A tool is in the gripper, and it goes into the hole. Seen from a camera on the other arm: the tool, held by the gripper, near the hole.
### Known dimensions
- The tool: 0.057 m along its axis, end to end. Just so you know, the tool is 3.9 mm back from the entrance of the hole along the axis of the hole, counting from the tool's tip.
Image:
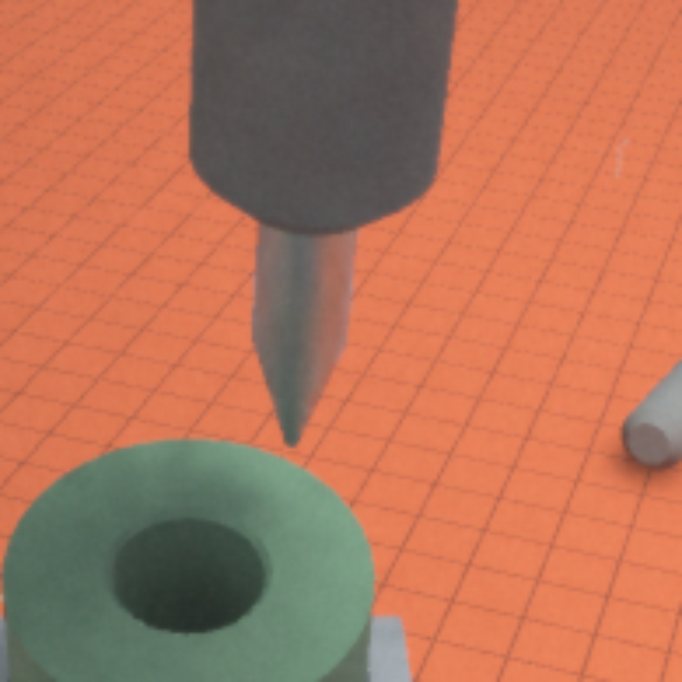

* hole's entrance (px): (188, 569)
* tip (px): (291, 442)
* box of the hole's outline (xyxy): [111, 513, 264, 628]
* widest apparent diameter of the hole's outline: 153 px
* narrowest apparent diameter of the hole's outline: 115 px
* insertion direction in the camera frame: [0.00, 0.77, 0.63]
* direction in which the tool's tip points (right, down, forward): [-0.03, 0.79, 0.61]
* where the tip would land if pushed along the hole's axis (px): (289, 495)
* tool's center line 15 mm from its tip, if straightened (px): (300, 210)
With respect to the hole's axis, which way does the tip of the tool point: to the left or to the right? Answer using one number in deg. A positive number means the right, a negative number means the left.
-2
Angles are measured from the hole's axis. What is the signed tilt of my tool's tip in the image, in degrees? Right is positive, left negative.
-2°
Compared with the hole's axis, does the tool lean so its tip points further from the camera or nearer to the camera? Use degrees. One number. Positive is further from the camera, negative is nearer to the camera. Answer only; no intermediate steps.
-2
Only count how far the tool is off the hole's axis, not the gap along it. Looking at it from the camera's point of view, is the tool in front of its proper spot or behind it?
behind
